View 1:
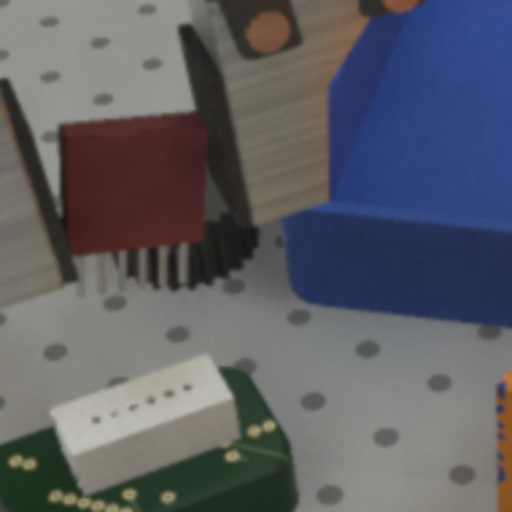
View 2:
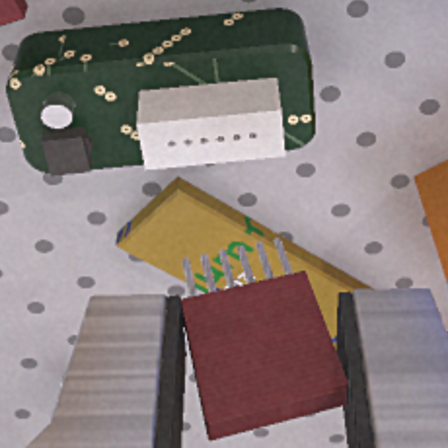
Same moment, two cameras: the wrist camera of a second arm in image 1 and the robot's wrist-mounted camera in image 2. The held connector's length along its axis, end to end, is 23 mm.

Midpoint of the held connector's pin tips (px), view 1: (132, 288)
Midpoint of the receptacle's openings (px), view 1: (141, 403)
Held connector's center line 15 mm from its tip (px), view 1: (133, 183)
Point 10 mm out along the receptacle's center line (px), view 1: (127, 347)
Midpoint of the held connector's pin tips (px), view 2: (231, 250)
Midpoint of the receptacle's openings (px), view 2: (212, 140)
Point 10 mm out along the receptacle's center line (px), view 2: (213, 189)
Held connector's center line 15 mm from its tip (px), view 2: (261, 350)
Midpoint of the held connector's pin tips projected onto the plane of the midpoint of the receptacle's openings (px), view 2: (226, 144)
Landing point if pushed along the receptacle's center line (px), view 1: (159, 403)

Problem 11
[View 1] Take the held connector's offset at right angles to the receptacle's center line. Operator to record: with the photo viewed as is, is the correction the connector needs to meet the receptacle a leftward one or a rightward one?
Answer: Leftward

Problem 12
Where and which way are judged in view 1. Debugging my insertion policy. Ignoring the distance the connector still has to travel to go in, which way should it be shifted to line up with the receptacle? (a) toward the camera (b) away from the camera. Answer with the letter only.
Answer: b

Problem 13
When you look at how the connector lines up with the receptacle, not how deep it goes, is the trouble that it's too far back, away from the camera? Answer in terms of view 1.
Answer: No

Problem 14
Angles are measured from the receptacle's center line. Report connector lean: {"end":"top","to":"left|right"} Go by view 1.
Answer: {"end":"top","to":"right"}

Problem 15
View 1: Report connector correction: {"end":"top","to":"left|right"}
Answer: {"end":"top","to":"left"}

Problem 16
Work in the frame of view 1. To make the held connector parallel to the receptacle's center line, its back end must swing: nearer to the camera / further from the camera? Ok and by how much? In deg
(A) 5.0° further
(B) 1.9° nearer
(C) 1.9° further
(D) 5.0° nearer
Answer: B

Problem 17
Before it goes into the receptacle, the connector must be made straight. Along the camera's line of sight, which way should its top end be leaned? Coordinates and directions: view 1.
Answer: Toward the camera

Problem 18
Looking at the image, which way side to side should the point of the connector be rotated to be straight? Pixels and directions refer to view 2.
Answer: Right

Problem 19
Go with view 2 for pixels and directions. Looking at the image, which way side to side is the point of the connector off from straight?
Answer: Left
